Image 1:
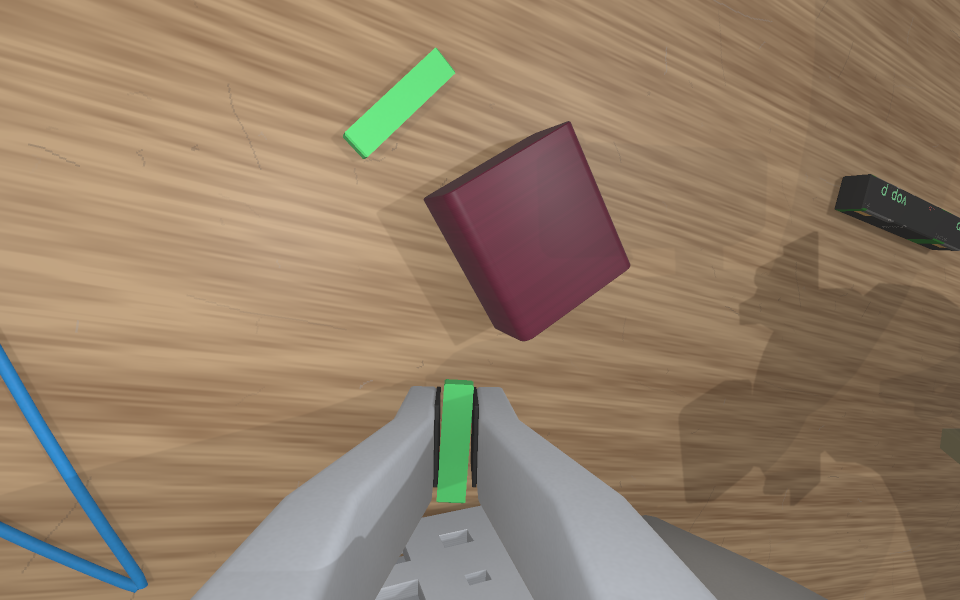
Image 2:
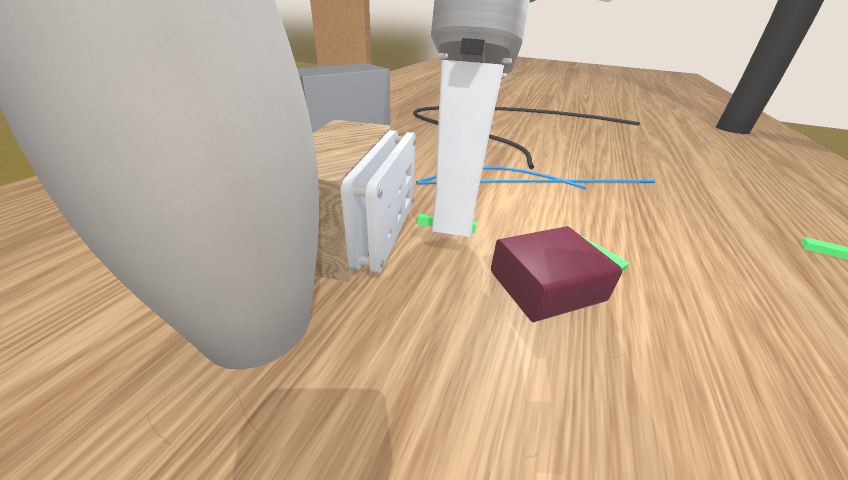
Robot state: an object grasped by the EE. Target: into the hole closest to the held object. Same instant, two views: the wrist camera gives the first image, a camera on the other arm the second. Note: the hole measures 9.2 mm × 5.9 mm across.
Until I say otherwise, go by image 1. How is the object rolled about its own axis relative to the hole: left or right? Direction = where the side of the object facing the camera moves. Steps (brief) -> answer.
Across its tip, its midline runs from [438, 498] to [463, 499]
Matched to the hole, that would run from [438, 500] to [462, 497]
So it's rolled about 19° left
So: left
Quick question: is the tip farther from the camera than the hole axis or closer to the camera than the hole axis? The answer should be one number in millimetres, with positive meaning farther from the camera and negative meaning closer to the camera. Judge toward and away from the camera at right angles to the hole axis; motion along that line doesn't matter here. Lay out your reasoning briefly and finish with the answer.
Image 1: tip at [450, 498], hole at [456, 538]
Image 2: tip at [418, 218], hole at [399, 214]
Let g be the gap along the axis, d the offset away from image 1's camera, and s the offset to the right in image 1
s ≈ -2.0 mm
In image 1 it looks 10.7 mm out along the axis: 0.82 g + 0.57 d = 10.7
In image 2 it looks 1.4 mm across the axis (down is positive): 0.98 d + 0.2 s = 1.4
Solving: g = 11.8 mm, d = 1.8 mm
So: 1.8
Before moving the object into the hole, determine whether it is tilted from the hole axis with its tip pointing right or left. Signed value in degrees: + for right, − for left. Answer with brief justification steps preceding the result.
Tip at [450, 498]
30 mm back along its center line: [457, 404]
If it were straight, that would be at [453, 404]
The difference has a component of 4.4 px right
At about 3.39 px/mm, that's 4.4 / 3.39 = 1.3 mm
Its tail end leans asin(1.3 / 30) = 2° that way, so its tip points left
So: -2
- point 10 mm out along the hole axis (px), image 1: [457, 507]
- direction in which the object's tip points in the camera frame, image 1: [-0.07, 0.99, 0.14]
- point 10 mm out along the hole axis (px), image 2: [415, 216]
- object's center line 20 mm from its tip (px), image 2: [448, 223]
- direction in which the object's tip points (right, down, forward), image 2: [-0.97, -0.16, 0.18]
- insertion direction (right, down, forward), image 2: [-0.98, -0.15, 0.13]
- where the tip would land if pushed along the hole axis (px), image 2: [400, 216]
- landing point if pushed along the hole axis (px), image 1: [450, 534]
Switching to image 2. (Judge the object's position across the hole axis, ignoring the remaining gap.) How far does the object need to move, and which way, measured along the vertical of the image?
1.4 mm toward the top
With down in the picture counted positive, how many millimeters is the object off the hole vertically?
1.4 mm
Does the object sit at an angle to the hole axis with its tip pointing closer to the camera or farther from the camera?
farther
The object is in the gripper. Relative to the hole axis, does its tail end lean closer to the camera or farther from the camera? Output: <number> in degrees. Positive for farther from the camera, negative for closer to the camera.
-2
